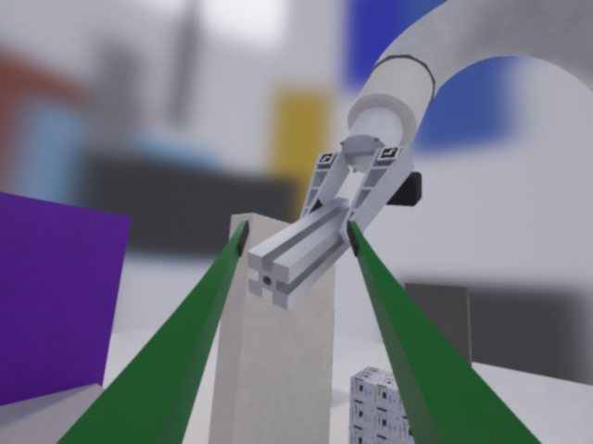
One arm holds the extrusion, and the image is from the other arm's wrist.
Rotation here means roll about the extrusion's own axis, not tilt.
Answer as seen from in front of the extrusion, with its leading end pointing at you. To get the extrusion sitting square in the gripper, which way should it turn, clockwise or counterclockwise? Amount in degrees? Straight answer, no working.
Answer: 13 degrees counterclockwise
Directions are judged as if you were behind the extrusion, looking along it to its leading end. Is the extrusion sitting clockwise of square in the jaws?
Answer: no
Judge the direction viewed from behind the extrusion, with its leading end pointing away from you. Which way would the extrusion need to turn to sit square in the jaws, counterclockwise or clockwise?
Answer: clockwise
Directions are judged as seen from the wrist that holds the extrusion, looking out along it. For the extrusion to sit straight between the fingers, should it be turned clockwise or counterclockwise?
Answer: clockwise
